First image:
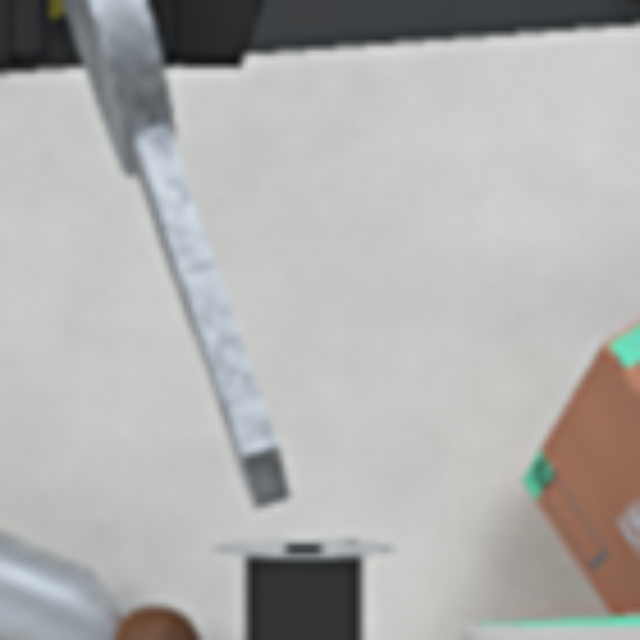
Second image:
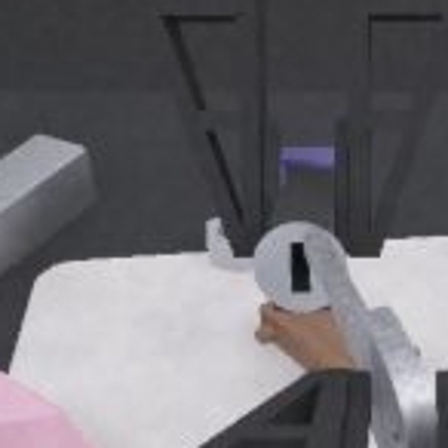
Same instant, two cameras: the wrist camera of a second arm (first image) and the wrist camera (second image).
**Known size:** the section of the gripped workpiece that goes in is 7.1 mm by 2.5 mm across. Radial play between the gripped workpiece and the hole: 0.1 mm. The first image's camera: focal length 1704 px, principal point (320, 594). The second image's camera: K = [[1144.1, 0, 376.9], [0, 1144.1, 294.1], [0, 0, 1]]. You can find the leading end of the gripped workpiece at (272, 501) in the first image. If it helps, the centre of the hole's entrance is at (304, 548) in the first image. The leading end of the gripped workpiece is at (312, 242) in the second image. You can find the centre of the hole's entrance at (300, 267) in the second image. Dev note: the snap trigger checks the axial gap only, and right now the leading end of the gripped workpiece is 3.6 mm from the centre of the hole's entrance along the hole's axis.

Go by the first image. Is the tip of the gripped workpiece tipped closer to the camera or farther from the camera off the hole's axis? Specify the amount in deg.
closer, 12 degrees
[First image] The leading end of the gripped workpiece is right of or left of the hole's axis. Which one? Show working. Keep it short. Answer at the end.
Tip at (272, 501), hole at (304, 548)
Gap along the axis ≈ 3.6 mm
Pushed straight in, it lands at (272, 555)
Its miss has a component of 31.5 px left
Scale that way ≈ 14.28 px/mm
Offset = 31.5 / 14.28 = 2.2 mm
So: left
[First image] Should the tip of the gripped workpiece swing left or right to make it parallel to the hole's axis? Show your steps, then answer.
Tip at (272, 501)
30 mm back along its center line: (134, 99)
If it were straight, that would be at (270, 49)
The difference has a component of 141.0 px left
At about 14.7 px/mm, that's 141.0 / 14.7 = 9.6 mm
Its back end leans asin(9.6 / 30) = 19° that way, so its tip points right
So: left
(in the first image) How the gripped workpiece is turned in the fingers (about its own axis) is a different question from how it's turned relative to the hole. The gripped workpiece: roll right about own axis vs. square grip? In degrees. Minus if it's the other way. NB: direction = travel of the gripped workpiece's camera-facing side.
5
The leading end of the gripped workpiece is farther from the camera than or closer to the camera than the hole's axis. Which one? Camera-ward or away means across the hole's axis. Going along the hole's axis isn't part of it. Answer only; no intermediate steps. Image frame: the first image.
closer
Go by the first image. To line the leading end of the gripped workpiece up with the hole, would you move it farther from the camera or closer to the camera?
farther
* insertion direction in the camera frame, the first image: [0.00, 0.99, 0.12]
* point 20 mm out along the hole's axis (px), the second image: (285, 325)
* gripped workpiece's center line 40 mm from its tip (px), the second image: (409, 430)
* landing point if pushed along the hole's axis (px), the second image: (314, 233)
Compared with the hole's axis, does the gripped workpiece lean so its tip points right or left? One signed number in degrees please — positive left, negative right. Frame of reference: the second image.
21
